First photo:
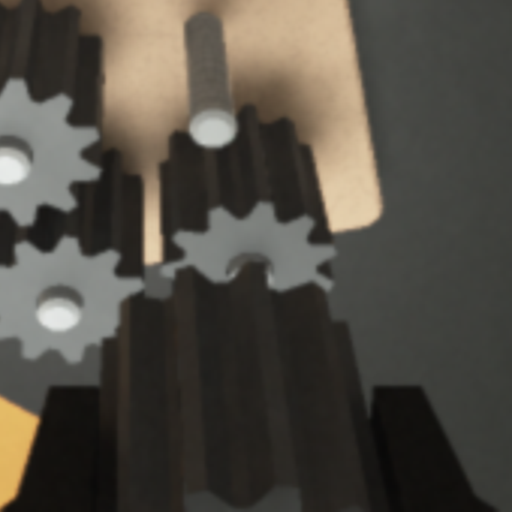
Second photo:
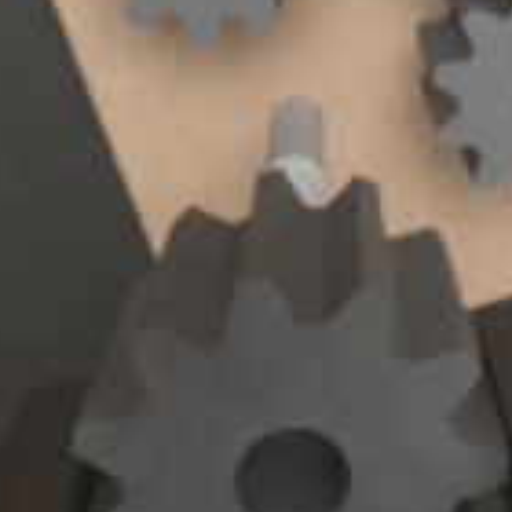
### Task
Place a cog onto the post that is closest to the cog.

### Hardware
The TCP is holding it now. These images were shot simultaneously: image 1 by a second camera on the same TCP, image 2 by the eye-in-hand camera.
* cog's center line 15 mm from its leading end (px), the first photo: (238, 486)
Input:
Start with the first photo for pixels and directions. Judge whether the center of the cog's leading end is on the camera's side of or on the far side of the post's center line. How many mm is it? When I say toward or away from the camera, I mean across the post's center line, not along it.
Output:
far side, 0.3 mm
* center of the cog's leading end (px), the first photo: (225, 347)
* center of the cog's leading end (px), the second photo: (301, 328)
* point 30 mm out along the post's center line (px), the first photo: (232, 308)
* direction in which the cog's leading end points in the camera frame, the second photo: [-0.10, -0.19, 0.98]
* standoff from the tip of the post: 34.8 mm
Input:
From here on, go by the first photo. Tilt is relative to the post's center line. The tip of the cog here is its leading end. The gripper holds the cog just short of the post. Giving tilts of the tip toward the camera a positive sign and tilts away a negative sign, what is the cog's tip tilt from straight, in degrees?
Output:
+3°
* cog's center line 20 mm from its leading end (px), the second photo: (294, 455)
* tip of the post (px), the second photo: (294, 187)
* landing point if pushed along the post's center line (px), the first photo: (205, 135)
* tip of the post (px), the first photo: (213, 132)
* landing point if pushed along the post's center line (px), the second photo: (304, 182)
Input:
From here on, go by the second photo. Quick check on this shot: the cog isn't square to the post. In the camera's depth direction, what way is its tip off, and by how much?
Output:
Away from the camera, 3°
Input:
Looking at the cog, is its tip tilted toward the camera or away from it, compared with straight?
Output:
away
